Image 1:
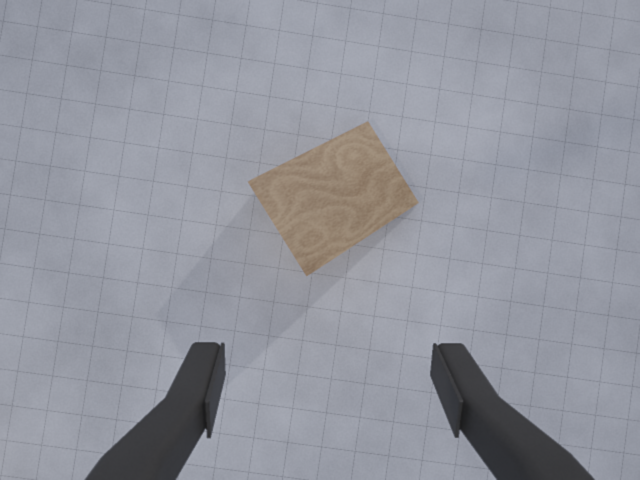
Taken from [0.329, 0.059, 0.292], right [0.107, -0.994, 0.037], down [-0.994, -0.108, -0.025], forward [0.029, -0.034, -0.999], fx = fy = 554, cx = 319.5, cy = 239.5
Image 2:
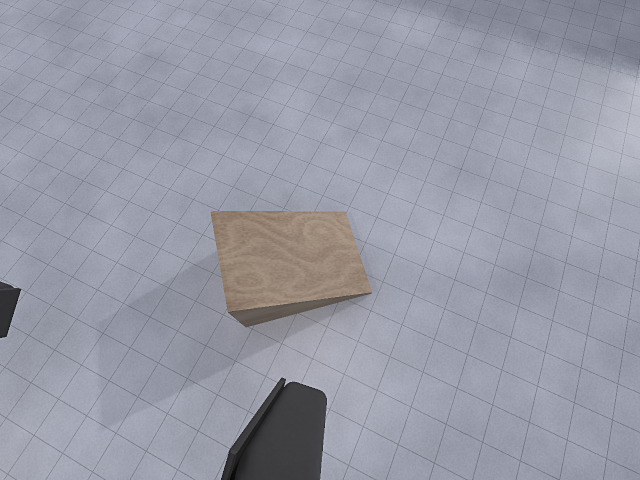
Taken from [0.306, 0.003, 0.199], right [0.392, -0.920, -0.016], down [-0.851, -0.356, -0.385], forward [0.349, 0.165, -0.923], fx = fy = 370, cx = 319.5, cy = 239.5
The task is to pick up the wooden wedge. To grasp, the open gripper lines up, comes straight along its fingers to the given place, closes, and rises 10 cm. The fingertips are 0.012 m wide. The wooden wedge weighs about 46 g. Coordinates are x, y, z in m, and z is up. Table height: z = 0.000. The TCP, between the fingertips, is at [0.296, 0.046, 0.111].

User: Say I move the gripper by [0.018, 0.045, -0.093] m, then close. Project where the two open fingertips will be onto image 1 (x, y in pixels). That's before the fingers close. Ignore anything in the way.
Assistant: [161, 277] and [299, 278]

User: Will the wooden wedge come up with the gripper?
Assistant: No

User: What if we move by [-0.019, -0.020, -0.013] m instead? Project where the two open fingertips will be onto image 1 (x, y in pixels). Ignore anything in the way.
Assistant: [282, 413] and [473, 413]

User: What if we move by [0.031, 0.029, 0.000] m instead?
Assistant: [145, 254] and [352, 256]

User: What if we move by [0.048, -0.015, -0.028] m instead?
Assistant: [289, 220] and [465, 222]

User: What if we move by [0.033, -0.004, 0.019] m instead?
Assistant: [242, 258] and [470, 260]

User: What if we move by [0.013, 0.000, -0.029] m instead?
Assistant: [239, 310] and [416, 311]

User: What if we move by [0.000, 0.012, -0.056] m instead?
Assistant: [214, 330] and [372, 331]

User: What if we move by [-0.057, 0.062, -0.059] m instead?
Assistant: [81, 451] and [240, 451]
